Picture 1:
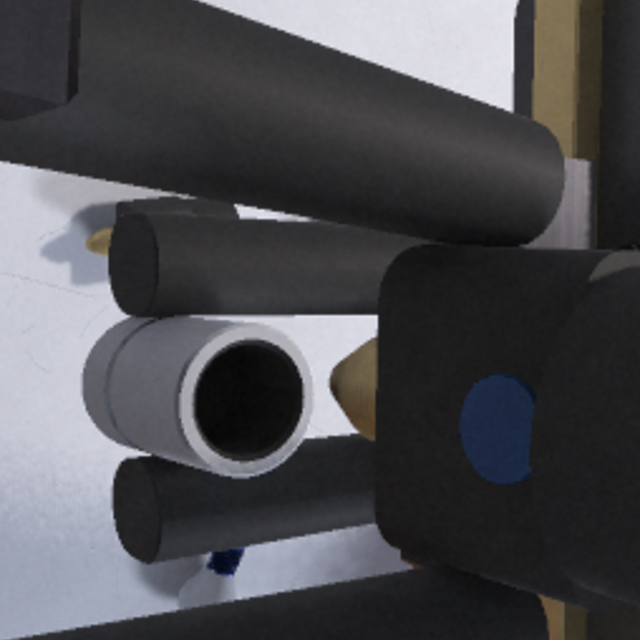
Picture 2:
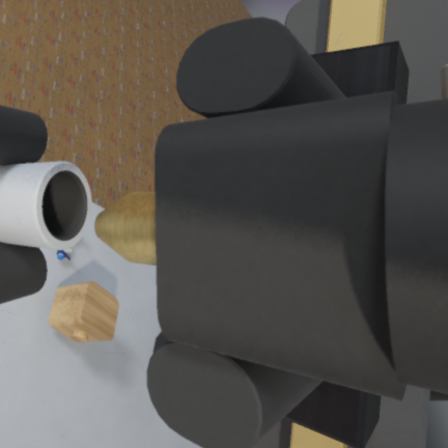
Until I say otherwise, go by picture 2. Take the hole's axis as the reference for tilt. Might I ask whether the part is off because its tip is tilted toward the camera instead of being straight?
No

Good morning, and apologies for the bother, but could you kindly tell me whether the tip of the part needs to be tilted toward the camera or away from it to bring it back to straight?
Toward

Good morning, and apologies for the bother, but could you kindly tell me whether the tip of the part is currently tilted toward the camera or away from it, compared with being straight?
Away

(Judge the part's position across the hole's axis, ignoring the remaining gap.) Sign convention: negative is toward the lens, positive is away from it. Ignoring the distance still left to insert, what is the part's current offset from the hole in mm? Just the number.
-4

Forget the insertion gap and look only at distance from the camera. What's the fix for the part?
Move it away from the camera.

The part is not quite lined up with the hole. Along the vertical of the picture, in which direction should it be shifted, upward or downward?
Upward

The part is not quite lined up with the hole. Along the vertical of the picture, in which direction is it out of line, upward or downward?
Downward

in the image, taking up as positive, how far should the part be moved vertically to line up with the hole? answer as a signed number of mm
+3 mm
